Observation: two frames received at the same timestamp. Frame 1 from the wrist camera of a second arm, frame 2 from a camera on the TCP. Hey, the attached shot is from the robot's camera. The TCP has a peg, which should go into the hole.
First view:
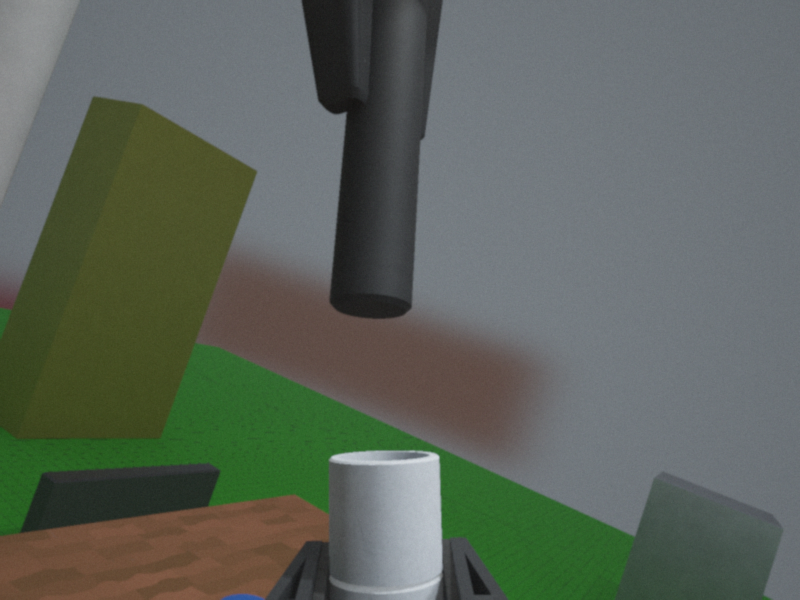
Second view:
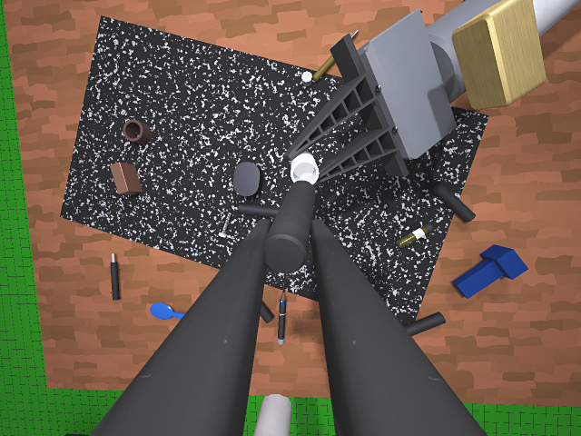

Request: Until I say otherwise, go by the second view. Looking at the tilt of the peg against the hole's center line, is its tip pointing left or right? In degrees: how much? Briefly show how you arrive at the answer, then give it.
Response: Tip at x=302, y=192
50 mm back along its center line: x=290, y=230
If it were straight, that would be at x=307, y=231
The difference has a component of 15.8 px left
At about 2.39 px/mm, that's 15.8 / 2.39 = 6.6 mm
Its back end leans asin(6.6 / 50) = 8° that way, so its tip points right
Answer: Right, 8 degrees
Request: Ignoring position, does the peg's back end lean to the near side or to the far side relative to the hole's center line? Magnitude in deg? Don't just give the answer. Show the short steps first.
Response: Tip at x=302, y=192
50 mm back along its center line: x=290, y=230
If it were straight, that would be at x=307, y=231
The difference has a component of 3.1 px to the near side
At about 2.12 px/mm, that's 3.1 / 2.12 = 1.5 mm
Its back end leans asin(1.5 / 50) = 2° that way, so its tip points to the far side
Answer: Near side, 2 degrees
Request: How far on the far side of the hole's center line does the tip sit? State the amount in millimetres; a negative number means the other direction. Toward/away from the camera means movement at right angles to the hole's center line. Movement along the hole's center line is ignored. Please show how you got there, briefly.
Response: The second view: tip at x=302, y=192, hole at x=304, y=173
The first view: tip at x=370, y=310, hole at x=384, y=455
Let g be the gap along the axis, d the offset away from the second view's camera, and s the offset to the right in the second view
s ≈ -3.5 mm
In the second view it looks 10.7 mm out along the axis: 0.26 g + 0.97 d + 0.04 s = 10.7
In the first view it looks 27.6 mm out along the axis: 1.0 g + 0.04 d - 0.09 s = 27.6
Solving: g = 27.1 mm, d = 3.9 mm
Answer: 3.9
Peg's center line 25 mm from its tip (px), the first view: x=378, y=193
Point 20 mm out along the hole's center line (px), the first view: x=382, y=345
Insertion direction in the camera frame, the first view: [0.02, 0.99, -0.16]
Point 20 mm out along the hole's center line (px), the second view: x=306, y=182
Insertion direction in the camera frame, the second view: [0.00, -0.42, 0.91]
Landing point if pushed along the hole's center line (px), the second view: x=300, y=180
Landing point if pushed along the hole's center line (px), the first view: x=372, y=453
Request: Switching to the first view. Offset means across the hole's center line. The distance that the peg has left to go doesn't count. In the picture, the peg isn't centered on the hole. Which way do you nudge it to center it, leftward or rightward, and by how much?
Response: Rightward, 2.2 mm
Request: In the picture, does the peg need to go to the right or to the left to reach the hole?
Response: It needs to go to the right.
